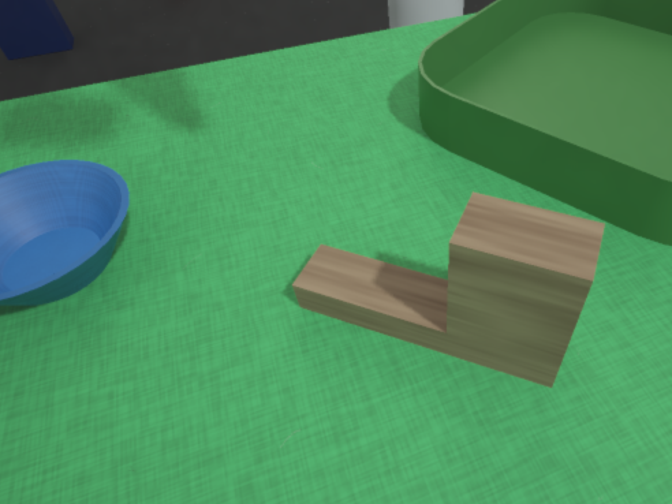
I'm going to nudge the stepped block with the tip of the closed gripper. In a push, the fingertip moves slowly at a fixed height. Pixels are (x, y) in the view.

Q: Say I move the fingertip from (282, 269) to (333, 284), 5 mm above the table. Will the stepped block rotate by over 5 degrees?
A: No
